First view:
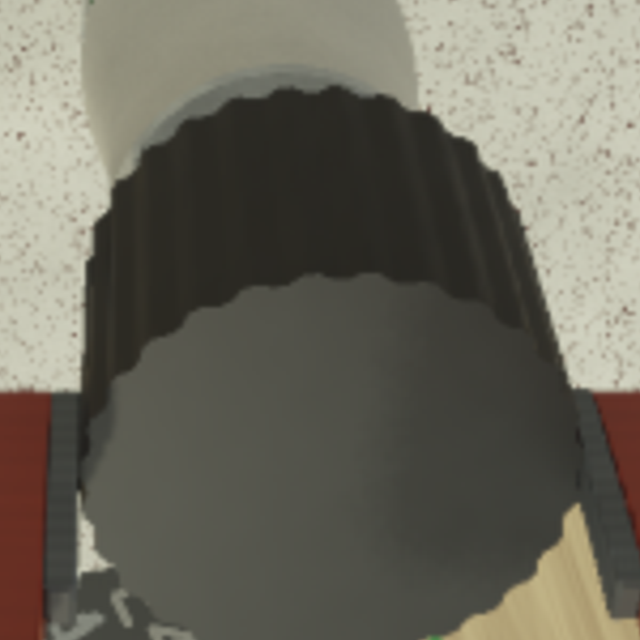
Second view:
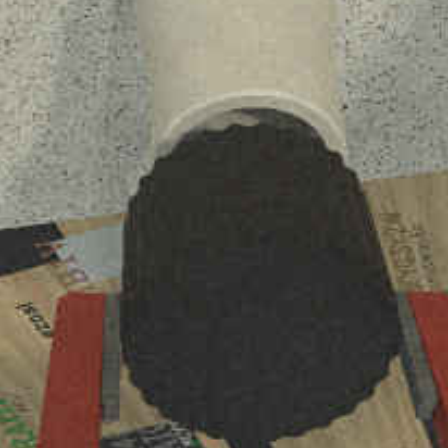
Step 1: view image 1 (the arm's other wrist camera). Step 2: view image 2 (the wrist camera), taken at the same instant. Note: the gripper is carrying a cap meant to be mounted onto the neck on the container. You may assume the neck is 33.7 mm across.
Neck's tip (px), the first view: (282, 233)
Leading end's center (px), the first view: (307, 281)
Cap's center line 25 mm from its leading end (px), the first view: (330, 458)
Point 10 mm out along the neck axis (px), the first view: (290, 273)
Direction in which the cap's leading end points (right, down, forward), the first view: [0.00, -0.64, 0.77]
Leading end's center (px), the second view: (246, 232)
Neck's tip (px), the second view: (248, 171)
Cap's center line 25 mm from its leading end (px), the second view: (258, 329)
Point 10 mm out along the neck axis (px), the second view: (252, 212)
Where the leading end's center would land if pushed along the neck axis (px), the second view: (241, 175)
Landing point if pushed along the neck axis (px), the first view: (294, 225)

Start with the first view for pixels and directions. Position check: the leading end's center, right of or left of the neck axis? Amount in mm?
Right, 1.3 mm

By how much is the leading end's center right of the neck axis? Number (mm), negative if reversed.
1.3

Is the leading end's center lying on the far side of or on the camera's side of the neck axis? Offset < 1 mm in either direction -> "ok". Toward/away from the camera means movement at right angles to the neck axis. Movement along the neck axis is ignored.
ok

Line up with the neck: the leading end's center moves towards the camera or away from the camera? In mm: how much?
Away, 0.5 mm

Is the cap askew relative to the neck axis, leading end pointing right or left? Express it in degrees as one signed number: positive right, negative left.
3

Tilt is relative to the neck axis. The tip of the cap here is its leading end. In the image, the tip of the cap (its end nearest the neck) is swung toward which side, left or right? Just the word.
right

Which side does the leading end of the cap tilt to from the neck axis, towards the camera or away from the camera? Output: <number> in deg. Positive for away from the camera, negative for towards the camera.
-11

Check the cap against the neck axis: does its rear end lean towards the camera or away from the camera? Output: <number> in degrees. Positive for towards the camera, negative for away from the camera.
-11

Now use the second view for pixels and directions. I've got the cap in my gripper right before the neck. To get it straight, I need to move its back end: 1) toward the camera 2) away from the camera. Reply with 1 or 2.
2
